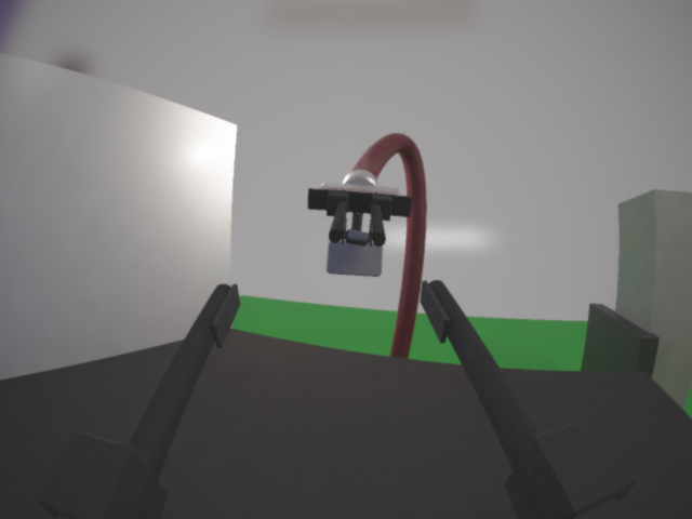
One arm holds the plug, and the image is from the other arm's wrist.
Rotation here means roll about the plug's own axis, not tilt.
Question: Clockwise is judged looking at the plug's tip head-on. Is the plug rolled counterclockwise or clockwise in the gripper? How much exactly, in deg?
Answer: Clockwise, 6 degrees
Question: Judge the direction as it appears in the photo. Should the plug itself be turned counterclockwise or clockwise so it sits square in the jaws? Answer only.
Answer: Counterclockwise
